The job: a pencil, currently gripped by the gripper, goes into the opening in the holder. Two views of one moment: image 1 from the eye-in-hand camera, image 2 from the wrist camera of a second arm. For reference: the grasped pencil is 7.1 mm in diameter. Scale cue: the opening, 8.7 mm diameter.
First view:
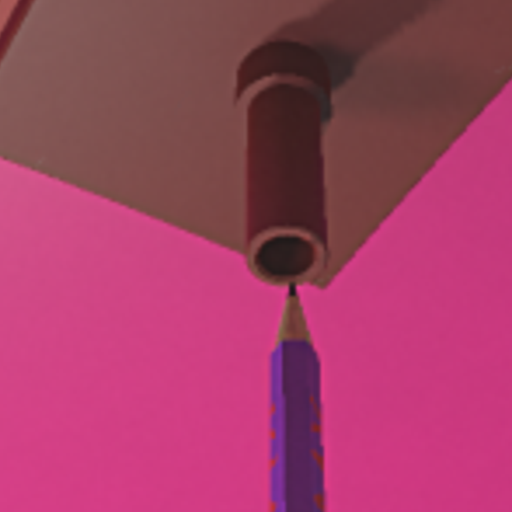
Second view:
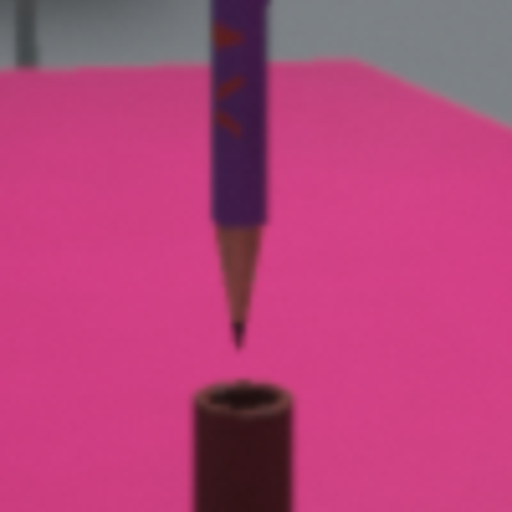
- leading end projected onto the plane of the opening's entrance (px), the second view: x=238, y=396
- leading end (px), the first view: x=292, y=283
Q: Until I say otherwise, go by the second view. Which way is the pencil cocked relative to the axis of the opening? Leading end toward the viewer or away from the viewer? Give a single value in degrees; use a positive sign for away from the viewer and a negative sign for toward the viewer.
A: 0
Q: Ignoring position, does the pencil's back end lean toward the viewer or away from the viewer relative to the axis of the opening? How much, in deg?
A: 0°
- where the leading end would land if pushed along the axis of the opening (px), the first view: x=291, y=258
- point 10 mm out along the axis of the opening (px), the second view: x=243, y=315
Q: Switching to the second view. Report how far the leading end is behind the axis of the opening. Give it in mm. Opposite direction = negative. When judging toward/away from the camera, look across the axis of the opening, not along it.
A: -0.5
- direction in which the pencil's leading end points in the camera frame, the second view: [0.01, 0.90, 0.43]
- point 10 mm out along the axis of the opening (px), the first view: x=287, y=302
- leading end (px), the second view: x=238, y=350
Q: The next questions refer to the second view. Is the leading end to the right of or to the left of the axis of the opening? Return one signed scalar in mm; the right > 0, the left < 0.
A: -0.6
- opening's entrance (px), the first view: x=286, y=258
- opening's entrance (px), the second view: x=243, y=395
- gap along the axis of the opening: 5.8 mm
